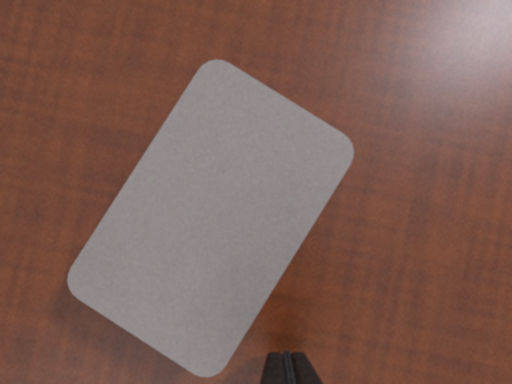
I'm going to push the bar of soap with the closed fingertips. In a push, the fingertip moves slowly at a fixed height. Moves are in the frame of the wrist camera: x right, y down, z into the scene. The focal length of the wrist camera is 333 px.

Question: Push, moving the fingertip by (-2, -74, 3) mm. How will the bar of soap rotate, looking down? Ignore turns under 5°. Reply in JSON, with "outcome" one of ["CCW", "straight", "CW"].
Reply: {"outcome": "CCW"}

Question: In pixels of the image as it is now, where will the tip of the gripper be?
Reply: (281, 153)

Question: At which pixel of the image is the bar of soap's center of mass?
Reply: (216, 214)
